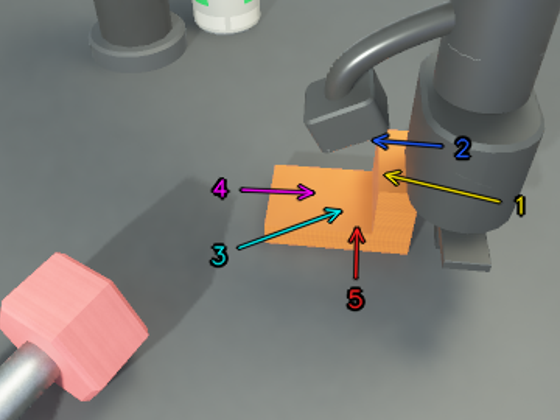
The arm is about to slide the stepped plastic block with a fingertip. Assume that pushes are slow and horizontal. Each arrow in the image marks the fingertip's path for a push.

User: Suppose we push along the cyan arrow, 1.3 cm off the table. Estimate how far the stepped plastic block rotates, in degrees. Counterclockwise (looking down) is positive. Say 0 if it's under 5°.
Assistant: -24
